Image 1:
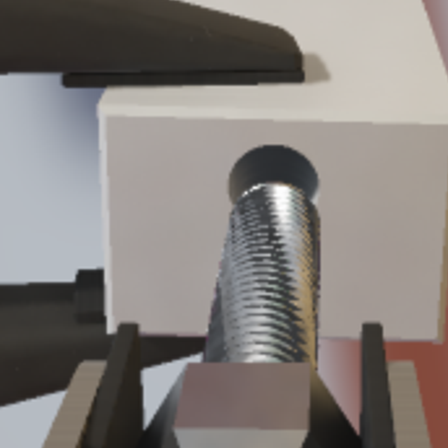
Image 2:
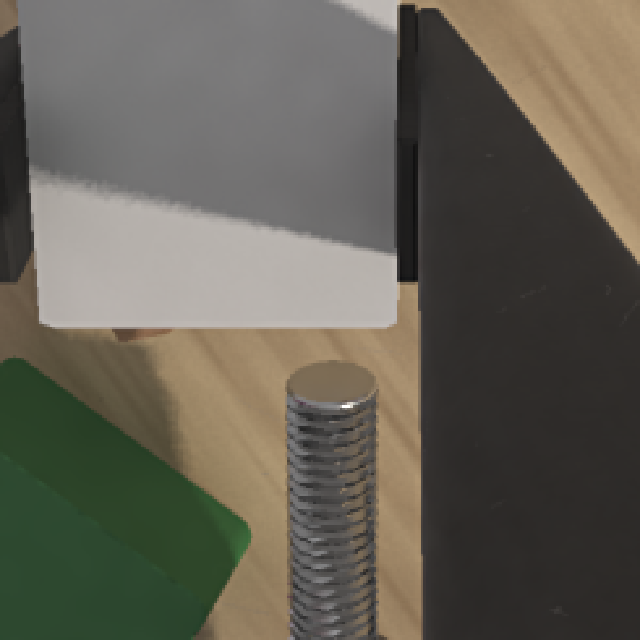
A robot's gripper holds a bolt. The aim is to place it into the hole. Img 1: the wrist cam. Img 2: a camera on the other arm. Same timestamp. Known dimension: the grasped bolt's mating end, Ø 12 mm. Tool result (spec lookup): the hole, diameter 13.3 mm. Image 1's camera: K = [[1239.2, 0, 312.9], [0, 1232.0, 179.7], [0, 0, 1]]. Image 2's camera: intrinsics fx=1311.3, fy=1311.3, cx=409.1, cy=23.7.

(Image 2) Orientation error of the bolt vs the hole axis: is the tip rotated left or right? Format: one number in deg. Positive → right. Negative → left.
0

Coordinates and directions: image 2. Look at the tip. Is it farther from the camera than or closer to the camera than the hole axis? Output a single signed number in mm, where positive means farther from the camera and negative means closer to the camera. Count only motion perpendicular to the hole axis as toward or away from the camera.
0.6
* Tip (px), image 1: x=274, y=222
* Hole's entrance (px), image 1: x=273, y=187
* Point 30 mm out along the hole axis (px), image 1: x=265, y=278
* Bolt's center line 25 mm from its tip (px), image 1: x=265, y=313
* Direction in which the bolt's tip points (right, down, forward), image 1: [0.01, -0.37, 0.93]
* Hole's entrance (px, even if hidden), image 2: x=304, y=238
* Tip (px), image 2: x=331, y=381
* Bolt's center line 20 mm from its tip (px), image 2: x=332, y=521
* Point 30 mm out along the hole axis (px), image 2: x=309, y=458
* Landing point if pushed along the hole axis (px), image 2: x=329, y=236
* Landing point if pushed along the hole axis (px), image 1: x=279, y=168
